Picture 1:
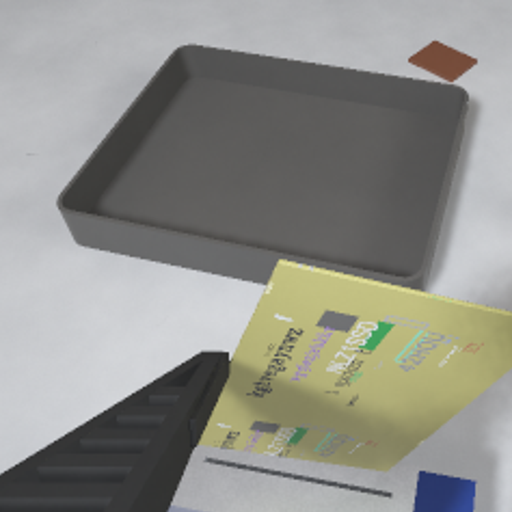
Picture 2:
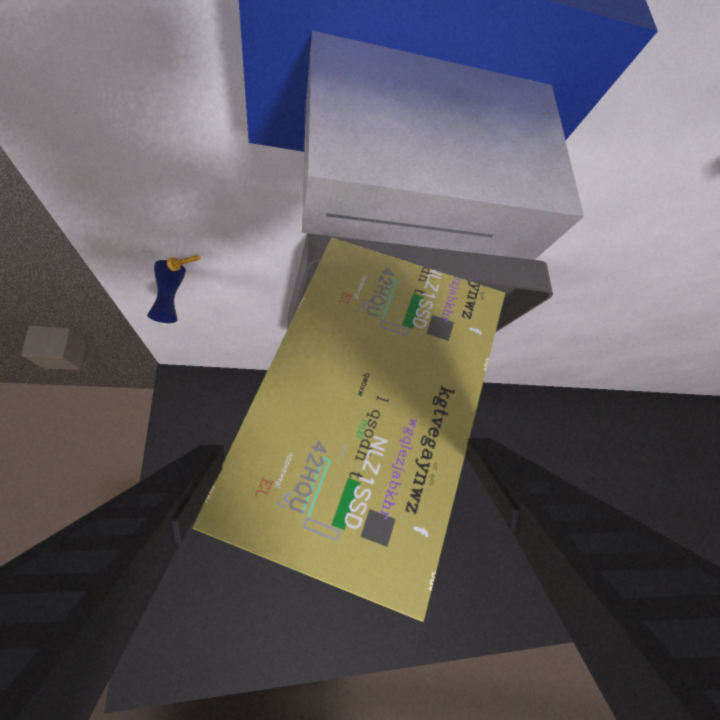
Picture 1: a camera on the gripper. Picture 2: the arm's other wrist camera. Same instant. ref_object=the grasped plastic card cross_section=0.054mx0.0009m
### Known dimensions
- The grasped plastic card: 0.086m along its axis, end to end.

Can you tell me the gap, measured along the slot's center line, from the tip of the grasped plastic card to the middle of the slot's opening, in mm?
14
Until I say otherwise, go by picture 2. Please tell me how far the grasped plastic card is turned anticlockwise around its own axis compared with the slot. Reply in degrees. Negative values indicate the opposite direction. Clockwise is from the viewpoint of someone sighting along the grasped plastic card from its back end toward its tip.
+10.6
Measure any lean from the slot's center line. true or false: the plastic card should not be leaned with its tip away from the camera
true
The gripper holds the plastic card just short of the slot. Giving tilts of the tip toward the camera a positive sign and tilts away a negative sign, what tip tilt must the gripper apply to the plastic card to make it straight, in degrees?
+7.8°
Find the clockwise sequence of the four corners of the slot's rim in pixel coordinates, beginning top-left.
[329, 213], [491, 234], [489, 237], [328, 216]
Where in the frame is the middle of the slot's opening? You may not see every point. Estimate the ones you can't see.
[413, 226]
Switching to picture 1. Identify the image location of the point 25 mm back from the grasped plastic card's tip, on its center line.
[321, 422]
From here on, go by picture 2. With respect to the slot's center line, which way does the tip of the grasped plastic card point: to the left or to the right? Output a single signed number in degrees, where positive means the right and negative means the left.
+19.7
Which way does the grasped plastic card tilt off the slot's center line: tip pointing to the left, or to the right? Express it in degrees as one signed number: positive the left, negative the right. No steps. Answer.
-19.7
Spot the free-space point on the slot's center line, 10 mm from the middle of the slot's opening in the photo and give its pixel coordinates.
[415, 253]
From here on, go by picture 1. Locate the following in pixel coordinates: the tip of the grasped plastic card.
[292, 456]
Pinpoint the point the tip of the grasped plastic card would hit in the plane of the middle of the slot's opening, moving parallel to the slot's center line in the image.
[296, 476]
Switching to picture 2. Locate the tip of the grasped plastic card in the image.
[416, 264]
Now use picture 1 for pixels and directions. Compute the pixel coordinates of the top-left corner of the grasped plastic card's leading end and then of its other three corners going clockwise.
[197, 441], [381, 468], [381, 471], [196, 444]
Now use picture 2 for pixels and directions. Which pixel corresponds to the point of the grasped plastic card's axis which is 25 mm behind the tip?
[390, 336]
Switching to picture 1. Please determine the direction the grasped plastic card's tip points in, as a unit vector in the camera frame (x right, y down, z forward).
[-0.36, 0.59, 0.72]
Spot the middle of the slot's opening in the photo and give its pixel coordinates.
[296, 477]
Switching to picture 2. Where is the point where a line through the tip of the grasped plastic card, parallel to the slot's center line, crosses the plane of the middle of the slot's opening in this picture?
[413, 226]
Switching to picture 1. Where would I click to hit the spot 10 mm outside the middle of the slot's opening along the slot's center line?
[294, 462]
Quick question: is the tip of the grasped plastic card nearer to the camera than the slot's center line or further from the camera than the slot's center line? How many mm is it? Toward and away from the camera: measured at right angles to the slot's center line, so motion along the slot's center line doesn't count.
0 mm
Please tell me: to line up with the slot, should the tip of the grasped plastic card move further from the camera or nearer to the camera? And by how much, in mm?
0 mm
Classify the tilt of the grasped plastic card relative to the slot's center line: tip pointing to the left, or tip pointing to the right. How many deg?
19.3 degrees left
